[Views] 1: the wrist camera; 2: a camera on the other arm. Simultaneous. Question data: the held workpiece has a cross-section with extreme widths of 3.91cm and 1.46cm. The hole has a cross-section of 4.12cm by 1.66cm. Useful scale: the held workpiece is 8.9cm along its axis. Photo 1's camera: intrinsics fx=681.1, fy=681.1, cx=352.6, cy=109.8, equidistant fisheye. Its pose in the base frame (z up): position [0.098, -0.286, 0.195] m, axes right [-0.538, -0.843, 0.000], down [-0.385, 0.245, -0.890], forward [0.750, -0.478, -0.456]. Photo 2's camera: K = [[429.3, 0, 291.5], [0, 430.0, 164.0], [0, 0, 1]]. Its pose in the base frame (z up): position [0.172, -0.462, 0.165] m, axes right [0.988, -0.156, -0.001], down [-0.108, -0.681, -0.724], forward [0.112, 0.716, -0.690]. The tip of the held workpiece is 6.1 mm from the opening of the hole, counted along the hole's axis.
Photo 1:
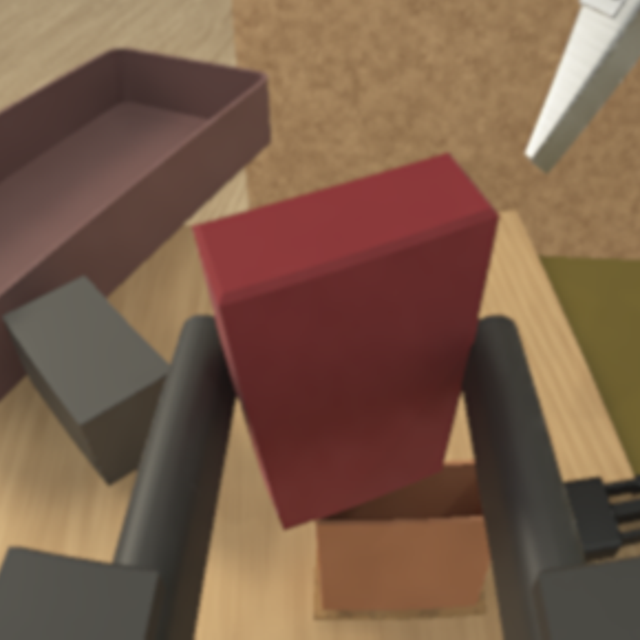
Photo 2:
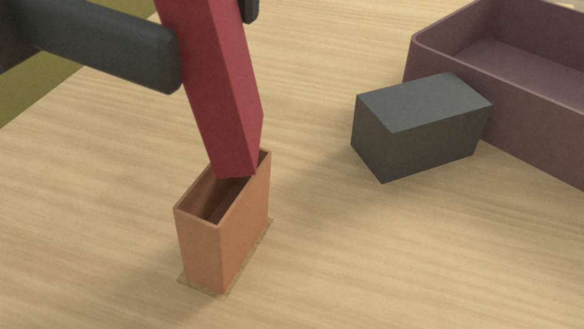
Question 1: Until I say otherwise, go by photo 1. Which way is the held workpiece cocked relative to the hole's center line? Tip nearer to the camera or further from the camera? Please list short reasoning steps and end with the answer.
Tip at (352, 477)
50 mm back along its center line: (349, 371)
If it were straight, that would be at (352, 317)
The difference has a component of 46.7 px nearer to the camera
At about 3.62 px/mm, that's 46.7 / 3.62 = 12.9 mm
Its rear end leans asin(12.9 / 50) = 15° that way, so its tip points further from the camera
Answer: Further
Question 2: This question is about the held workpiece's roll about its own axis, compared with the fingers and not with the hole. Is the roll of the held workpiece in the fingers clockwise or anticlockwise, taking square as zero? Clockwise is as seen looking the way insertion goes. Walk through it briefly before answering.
Across its tip, its midline runs from (277, 504) to (424, 449)
Square in the fingers, that would run from (272, 476) to (432, 476)
So it's rolled about 23° anticlockwise
Answer: Anticlockwise
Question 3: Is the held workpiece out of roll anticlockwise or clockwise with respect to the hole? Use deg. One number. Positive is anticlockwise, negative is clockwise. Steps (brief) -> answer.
Across its tip, its midline runs from (277, 504) to (424, 449)
Matched to the hole, that would run from (272, 476) to (432, 475)
So it's rolled about 23° anticlockwise
Answer: +23
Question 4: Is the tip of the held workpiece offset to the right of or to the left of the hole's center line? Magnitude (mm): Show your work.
Tip at (352, 477), hole at (407, 492)
Gap along the axis ≈ 6.1 mm
Pushed straight in, it lands at (352, 492)
Its miss has a component of 55.5 px to the left
Scale that way ≈ 4.2 px/mm
Offset = 55.5 / 4.2 = 13.2 mm
Answer: 13.2 mm left
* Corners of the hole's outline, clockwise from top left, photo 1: (322, 466), (488, 462), (497, 514), (320, 520)
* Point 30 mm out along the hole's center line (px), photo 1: (415, 410)
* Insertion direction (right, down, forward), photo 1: [0.00, 0.93, 0.37]
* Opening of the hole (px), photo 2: (225, 178)
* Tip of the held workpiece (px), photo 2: (242, 146)
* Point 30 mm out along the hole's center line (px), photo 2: (223, 117)
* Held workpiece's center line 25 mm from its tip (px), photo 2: (226, 90)
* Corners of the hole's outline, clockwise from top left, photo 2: (232, 139), (268, 152), (216, 225), (176, 208)
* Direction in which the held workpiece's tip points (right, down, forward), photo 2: [0.15, 0.77, 0.62]
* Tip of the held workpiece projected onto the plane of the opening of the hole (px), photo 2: (242, 157)
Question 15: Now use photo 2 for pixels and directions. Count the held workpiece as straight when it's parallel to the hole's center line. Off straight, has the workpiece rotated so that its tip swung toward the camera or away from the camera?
Toward the camera
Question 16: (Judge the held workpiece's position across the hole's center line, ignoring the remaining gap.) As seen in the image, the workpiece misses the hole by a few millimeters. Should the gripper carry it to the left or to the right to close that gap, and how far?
To the left, 6.7 mm
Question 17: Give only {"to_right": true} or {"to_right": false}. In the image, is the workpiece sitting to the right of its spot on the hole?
{"to_right": true}
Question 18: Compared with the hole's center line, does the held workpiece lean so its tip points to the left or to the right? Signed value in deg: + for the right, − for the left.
+13
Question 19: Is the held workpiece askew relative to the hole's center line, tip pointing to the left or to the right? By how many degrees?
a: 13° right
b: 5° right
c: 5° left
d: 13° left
a
